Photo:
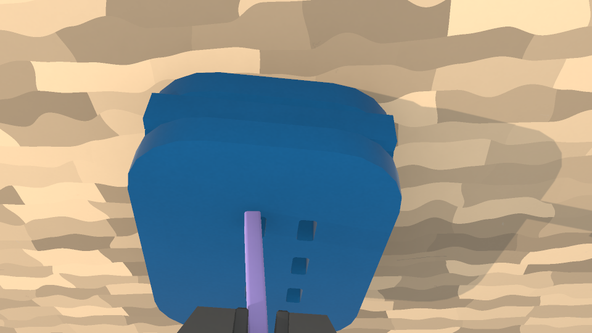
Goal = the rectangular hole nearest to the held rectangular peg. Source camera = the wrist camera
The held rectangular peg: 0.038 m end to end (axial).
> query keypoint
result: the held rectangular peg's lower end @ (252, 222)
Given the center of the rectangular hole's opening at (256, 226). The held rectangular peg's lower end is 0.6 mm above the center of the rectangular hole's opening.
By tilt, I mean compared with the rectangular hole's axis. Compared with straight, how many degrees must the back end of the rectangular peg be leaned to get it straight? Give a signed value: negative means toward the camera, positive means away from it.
+3.7°

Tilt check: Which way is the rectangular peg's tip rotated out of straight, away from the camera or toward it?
The tip is rotated 3.7° away from the camera.

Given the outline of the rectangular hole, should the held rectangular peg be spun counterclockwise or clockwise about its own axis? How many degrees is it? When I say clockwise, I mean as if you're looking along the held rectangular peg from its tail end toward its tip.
clockwise, 0.5°

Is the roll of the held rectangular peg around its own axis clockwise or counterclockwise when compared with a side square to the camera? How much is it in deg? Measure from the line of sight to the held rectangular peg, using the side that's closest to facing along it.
clockwise, 3.1°

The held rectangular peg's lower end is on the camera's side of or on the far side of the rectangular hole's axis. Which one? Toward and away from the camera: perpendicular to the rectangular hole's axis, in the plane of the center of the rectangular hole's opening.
camera's side

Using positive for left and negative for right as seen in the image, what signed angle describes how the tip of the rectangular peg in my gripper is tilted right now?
7.1°

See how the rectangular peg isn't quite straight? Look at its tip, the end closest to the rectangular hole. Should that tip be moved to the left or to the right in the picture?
Right

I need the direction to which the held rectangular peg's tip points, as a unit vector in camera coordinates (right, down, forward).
[-0.10, -0.69, 0.71]

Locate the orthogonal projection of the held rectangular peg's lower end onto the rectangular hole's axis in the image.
(256, 228)

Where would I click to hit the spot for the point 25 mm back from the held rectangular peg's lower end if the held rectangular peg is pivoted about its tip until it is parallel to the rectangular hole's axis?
(240, 327)

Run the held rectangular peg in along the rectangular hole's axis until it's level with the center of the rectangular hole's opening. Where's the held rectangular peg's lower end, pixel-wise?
(252, 220)
